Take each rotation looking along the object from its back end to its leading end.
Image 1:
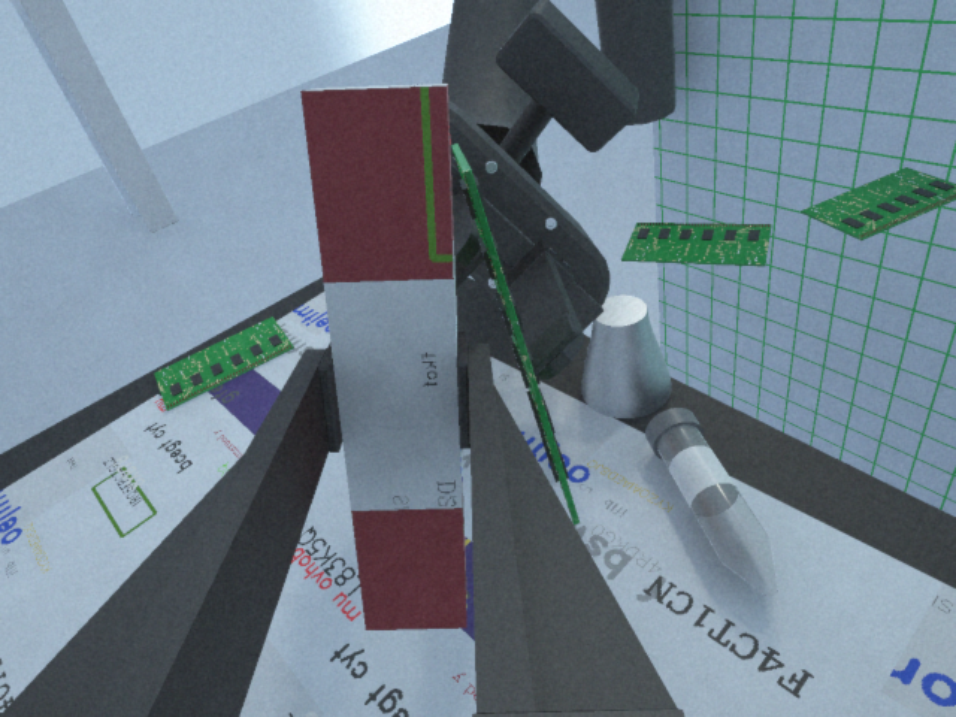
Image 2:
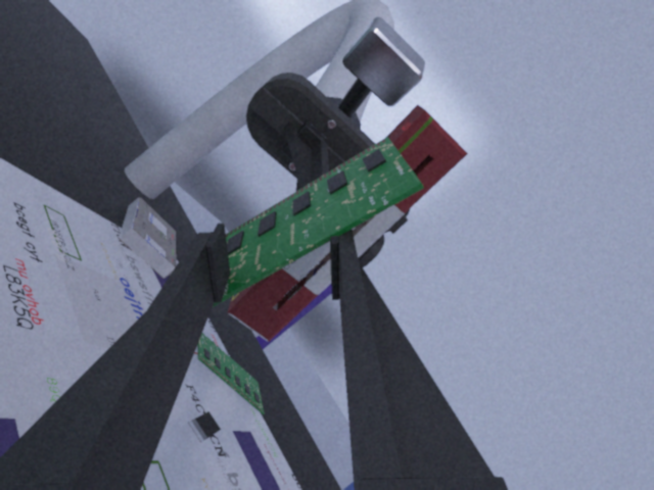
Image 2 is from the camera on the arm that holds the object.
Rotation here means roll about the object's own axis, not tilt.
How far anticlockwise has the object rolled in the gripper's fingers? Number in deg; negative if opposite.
+29.9
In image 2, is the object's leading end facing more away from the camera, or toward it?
away
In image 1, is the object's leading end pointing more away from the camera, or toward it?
toward
